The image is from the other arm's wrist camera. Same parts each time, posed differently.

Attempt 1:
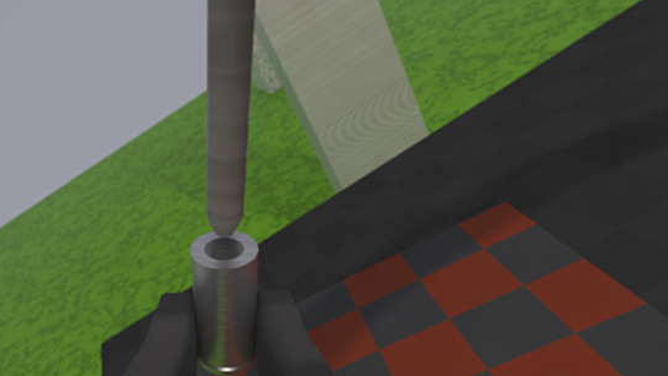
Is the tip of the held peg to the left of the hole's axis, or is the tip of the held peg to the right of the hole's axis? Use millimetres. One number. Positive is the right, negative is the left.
0

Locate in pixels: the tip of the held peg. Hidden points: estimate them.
x=224, y=232

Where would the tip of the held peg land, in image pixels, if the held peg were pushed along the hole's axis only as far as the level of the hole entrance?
x=224, y=249

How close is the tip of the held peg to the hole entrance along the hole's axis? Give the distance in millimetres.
5 mm

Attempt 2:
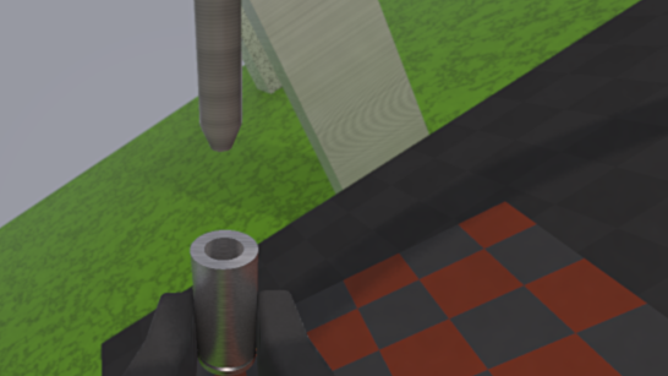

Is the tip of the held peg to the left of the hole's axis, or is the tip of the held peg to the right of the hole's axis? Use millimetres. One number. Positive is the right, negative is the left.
0

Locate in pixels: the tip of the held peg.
x=221, y=147

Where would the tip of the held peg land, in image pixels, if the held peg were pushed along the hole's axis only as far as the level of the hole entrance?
x=224, y=248

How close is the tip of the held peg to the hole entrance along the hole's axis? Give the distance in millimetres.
27 mm

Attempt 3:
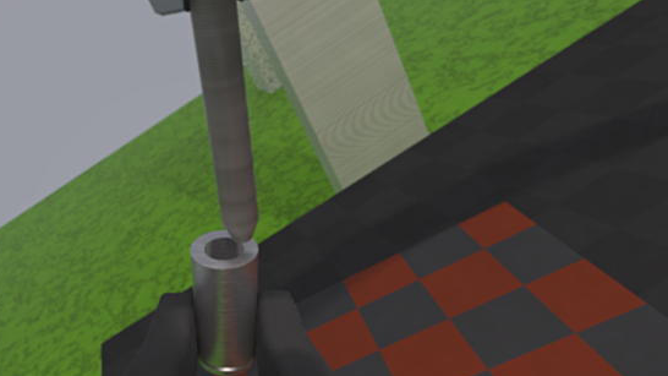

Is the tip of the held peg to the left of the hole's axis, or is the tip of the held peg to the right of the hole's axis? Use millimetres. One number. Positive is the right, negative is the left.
+5

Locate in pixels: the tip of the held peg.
x=242, y=237

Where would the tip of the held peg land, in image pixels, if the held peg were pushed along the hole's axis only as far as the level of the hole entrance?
x=242, y=246

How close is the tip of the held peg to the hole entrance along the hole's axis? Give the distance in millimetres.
3 mm

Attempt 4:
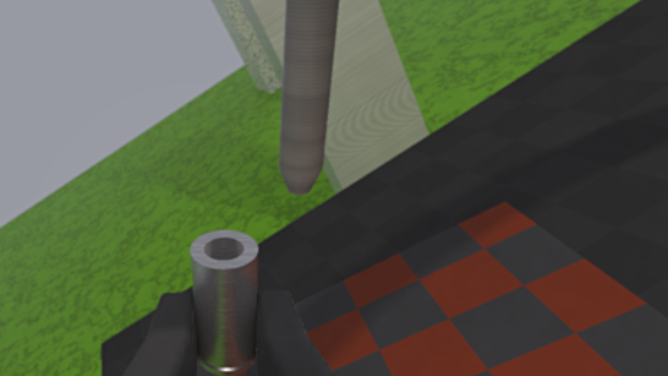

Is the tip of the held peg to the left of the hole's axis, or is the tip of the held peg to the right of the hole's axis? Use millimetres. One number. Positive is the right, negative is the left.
+17

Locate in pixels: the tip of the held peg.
x=298, y=189

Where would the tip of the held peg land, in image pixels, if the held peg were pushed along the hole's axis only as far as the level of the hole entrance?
x=293, y=268

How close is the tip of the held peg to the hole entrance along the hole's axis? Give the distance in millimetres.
21 mm

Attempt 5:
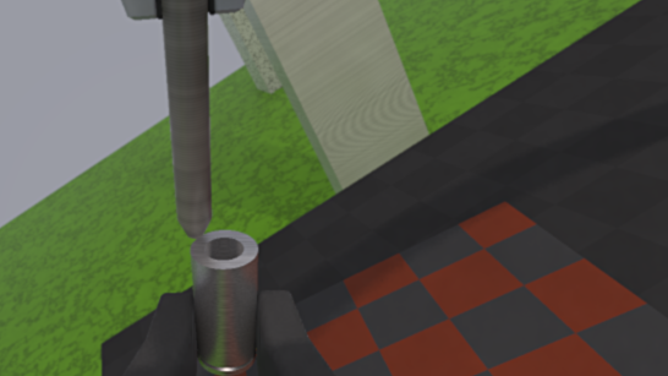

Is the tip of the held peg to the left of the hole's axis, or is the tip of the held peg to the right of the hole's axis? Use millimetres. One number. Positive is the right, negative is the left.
-7

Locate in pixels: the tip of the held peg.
x=195, y=232

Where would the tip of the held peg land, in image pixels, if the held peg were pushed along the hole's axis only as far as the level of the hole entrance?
x=195, y=234

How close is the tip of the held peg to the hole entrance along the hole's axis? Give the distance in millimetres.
0 mm

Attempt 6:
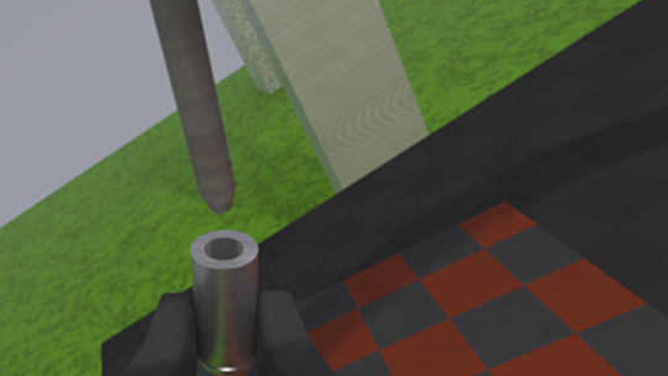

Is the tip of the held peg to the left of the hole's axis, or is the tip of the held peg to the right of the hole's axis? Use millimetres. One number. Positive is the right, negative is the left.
0

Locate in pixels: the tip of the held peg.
x=221, y=208

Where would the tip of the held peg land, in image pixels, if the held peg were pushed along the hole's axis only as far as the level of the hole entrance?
x=222, y=244

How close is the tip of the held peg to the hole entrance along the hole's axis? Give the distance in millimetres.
10 mm

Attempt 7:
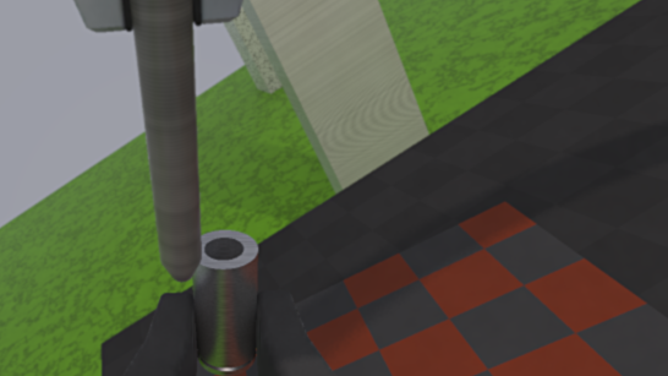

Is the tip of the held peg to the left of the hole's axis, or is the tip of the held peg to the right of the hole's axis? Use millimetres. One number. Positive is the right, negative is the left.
-10

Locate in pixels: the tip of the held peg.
x=182, y=274

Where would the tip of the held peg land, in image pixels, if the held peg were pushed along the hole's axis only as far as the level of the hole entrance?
x=183, y=289

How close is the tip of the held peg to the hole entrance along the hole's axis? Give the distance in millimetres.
4 mm

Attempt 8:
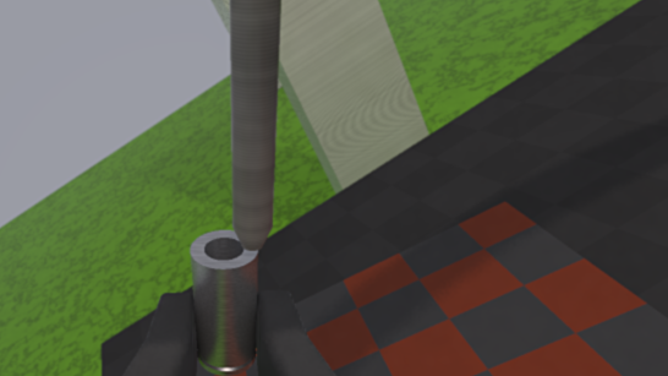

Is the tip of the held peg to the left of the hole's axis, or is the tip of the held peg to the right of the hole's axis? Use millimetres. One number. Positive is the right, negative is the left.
+7

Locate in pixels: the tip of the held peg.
x=252, y=245

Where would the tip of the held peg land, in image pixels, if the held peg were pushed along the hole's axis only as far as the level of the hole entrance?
x=252, y=265

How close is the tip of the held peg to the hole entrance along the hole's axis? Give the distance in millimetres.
6 mm
